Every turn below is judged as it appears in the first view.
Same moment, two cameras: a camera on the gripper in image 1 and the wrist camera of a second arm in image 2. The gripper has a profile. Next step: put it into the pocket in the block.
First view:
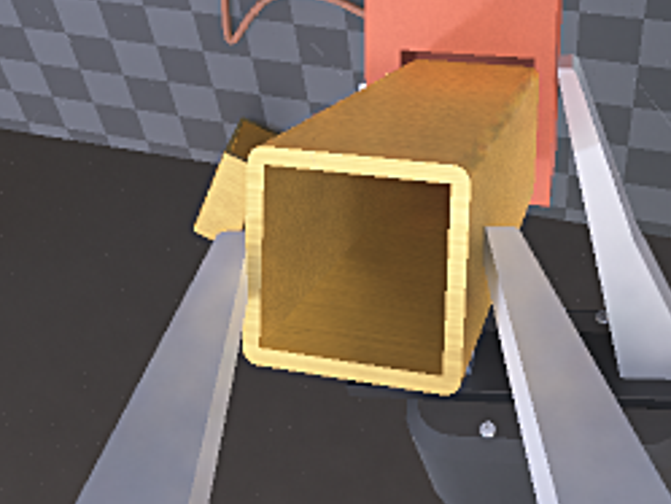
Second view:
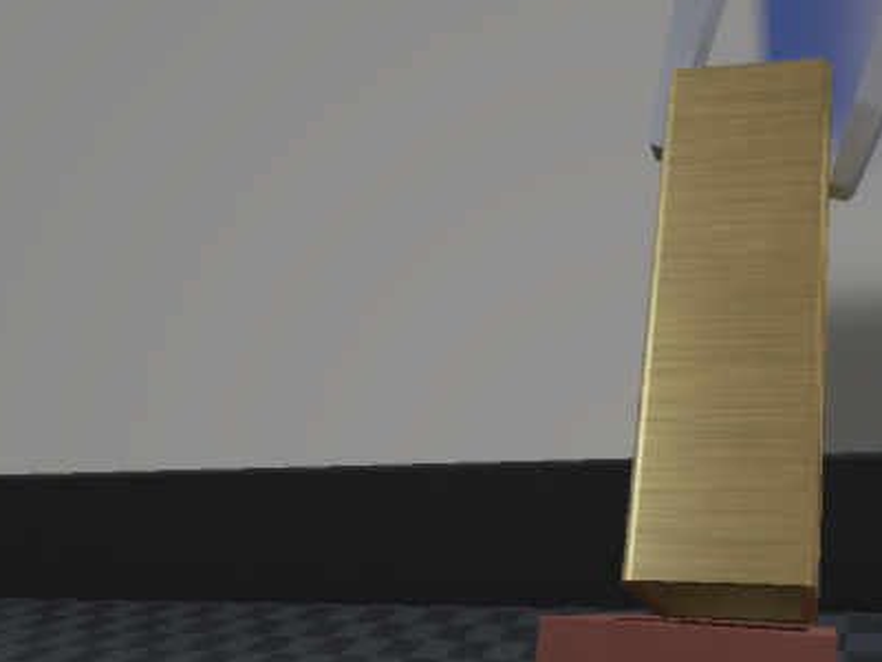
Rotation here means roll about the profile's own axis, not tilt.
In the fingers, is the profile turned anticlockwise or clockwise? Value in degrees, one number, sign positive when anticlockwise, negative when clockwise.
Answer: -3
